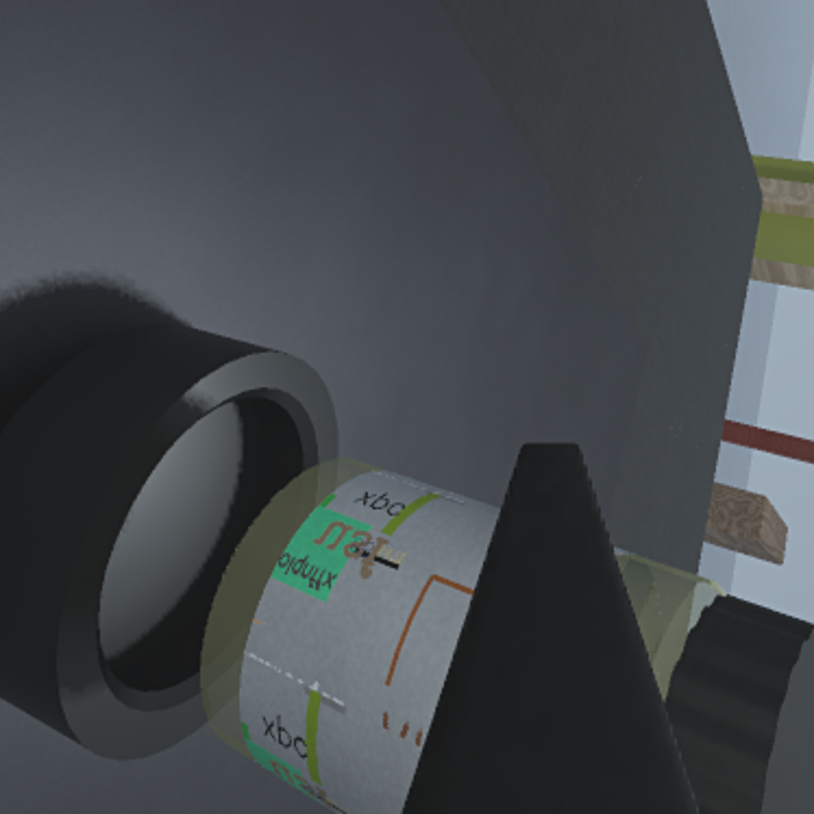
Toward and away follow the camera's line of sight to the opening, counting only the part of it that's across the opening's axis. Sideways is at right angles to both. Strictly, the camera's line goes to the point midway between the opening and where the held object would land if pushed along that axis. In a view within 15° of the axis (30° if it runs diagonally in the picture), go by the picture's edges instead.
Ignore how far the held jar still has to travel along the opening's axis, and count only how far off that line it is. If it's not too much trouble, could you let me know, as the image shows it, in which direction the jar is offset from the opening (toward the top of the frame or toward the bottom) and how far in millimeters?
Toward the bottom of the frame, 2.8 mm

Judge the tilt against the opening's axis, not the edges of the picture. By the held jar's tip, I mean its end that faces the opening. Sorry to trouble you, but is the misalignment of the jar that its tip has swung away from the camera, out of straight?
Yes

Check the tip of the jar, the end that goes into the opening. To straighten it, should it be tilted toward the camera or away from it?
Toward the camera

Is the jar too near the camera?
Yes

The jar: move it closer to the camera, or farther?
Farther

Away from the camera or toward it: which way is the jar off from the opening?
toward
